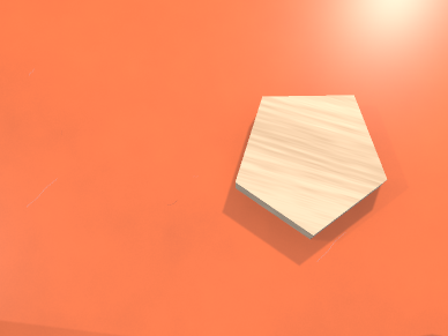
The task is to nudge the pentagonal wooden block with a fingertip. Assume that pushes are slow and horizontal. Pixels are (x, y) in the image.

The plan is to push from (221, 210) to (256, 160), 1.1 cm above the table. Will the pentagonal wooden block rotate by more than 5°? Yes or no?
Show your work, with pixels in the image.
In the image, it goes mostly up.
The center of mass is at (309, 160).
The push's line passes left of the center of mass.
Pushing up, left of the center of mass, turns it clockwise.
Answer: Yes
